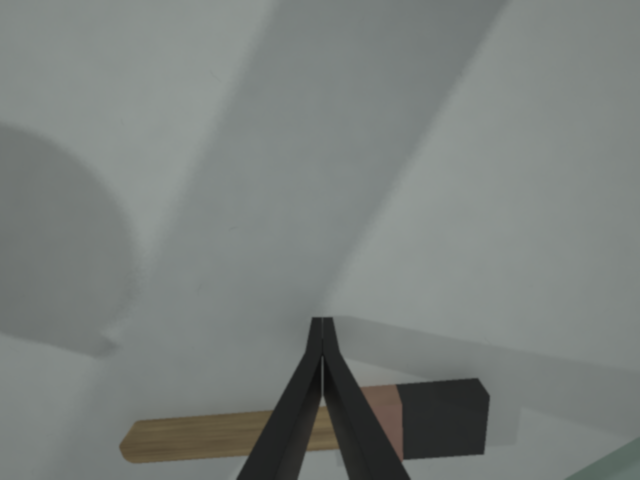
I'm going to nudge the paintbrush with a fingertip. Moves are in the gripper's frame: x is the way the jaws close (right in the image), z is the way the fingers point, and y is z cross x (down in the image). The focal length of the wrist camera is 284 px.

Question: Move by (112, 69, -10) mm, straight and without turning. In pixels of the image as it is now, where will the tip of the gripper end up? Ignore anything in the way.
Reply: (530, 456)

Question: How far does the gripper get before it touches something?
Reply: About 43 mm

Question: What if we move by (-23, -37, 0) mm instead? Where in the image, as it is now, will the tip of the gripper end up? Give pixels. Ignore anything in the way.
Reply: (271, 268)

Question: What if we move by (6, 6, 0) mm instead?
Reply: (334, 346)

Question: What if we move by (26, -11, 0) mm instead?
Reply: (374, 317)
